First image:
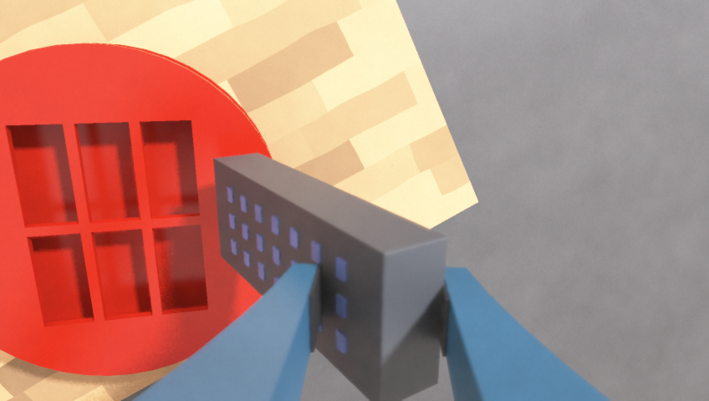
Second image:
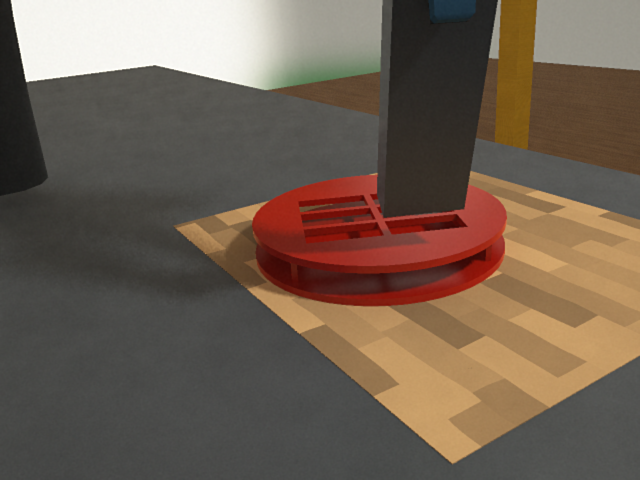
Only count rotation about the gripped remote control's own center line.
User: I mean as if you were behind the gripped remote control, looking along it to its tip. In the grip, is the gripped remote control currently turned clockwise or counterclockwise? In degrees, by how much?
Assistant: 0°
